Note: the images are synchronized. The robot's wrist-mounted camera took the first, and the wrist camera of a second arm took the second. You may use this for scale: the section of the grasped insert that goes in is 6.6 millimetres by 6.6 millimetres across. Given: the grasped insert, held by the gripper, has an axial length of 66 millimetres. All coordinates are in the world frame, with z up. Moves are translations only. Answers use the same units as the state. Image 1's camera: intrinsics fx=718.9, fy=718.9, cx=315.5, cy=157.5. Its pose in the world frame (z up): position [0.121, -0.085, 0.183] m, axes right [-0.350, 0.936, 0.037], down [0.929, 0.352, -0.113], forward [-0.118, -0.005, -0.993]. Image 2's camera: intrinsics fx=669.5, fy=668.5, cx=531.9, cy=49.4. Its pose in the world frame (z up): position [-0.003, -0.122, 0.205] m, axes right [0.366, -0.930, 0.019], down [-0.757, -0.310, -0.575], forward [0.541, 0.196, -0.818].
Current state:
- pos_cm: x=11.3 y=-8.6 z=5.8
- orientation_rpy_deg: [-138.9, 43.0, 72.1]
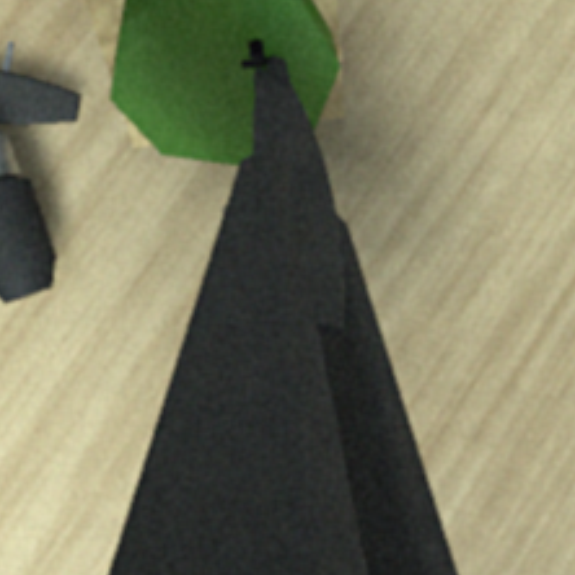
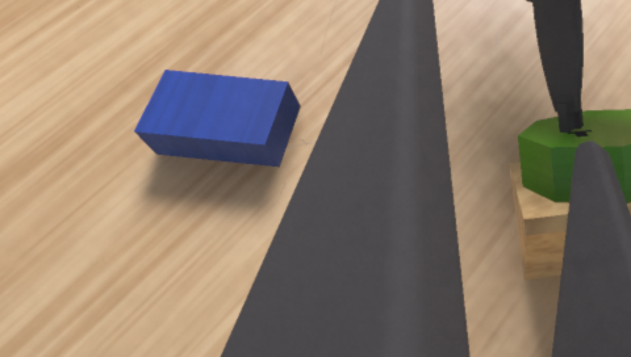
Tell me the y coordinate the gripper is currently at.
-8.6
